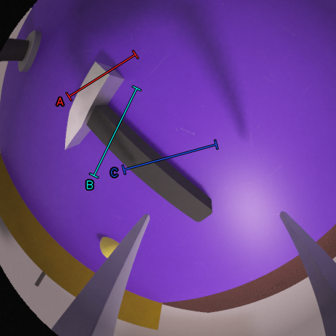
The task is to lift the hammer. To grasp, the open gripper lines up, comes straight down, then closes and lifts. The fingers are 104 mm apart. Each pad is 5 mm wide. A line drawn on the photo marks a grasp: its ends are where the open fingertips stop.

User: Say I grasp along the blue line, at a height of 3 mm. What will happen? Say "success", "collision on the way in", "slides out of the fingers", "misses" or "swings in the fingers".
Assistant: swings in the fingers
